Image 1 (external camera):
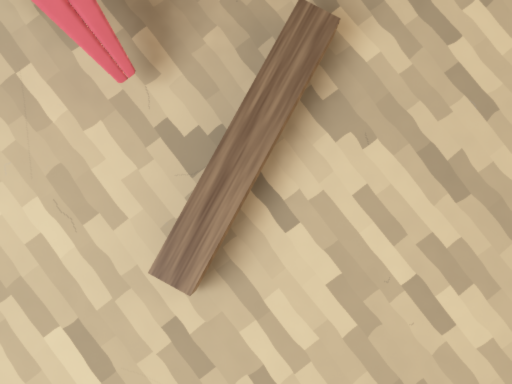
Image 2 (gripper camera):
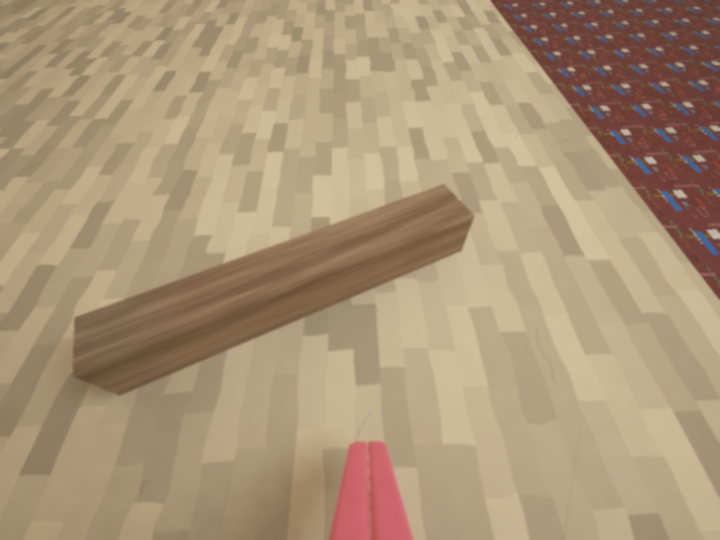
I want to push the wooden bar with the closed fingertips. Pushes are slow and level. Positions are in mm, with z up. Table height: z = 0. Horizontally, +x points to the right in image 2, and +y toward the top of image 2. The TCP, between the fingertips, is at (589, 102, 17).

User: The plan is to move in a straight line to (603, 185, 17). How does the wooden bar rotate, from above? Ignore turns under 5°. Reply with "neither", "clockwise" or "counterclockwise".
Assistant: counterclockwise

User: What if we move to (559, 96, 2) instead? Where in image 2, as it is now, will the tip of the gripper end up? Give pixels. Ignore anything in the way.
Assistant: (271, 475)

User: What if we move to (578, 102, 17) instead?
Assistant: (329, 447)

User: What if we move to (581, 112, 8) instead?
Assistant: (342, 416)

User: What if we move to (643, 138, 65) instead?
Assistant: (614, 227)
